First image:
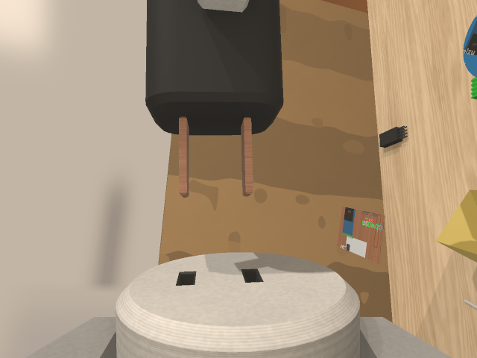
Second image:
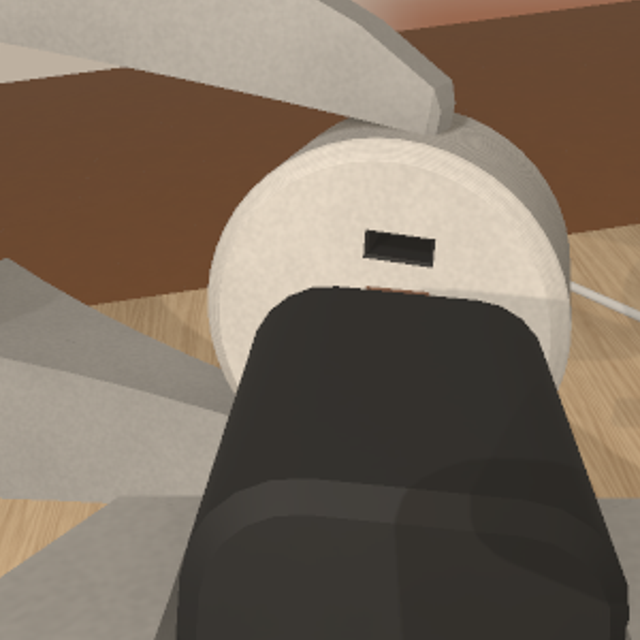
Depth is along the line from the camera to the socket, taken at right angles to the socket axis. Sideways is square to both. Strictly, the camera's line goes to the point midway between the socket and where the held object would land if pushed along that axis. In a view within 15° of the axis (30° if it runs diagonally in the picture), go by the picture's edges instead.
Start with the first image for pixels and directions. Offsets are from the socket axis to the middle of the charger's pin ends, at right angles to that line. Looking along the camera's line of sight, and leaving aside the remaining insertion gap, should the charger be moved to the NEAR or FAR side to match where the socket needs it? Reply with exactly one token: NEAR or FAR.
NEAR
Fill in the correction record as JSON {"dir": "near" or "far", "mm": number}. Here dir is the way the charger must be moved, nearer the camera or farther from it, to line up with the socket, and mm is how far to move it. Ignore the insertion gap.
{"dir": "near", "mm": 2.3}
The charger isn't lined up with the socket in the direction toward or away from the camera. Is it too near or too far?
Too far
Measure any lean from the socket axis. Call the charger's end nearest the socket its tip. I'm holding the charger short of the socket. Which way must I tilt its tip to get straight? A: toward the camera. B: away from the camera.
B
